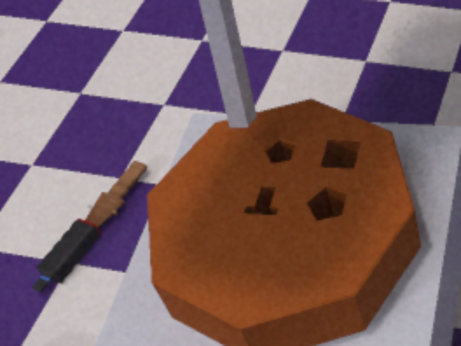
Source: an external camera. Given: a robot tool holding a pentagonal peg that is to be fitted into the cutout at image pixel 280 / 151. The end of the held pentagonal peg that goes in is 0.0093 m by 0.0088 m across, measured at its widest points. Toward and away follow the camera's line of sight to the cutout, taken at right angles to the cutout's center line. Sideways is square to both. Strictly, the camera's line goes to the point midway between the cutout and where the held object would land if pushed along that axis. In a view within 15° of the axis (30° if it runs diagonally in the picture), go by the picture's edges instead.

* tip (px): (241, 121)
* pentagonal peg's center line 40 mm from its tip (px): (216, 12)
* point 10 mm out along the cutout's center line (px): (274, 131)
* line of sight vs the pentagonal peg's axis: 55°
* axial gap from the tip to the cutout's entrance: 13.7 mm
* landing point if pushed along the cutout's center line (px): (251, 148)

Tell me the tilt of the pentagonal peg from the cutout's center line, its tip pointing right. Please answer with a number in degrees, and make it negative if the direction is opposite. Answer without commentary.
-5

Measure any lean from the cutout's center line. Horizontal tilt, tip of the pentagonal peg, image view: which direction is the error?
Left

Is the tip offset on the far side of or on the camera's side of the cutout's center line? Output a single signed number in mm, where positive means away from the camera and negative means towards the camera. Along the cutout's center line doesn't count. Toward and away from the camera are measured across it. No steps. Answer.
5.2

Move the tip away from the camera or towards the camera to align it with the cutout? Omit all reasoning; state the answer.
towards

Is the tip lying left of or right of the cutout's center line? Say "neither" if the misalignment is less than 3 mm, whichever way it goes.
left

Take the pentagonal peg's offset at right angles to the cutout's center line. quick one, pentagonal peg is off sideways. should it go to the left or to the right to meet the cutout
to the right

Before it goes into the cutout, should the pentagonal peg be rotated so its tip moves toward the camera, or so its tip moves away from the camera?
It should be rotated so its tip moves away from the camera.

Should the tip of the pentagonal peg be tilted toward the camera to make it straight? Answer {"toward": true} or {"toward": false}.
{"toward": false}

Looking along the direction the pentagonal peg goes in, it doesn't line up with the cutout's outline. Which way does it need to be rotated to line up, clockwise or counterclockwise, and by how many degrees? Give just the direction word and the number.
counterclockwise 10
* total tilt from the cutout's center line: 13°
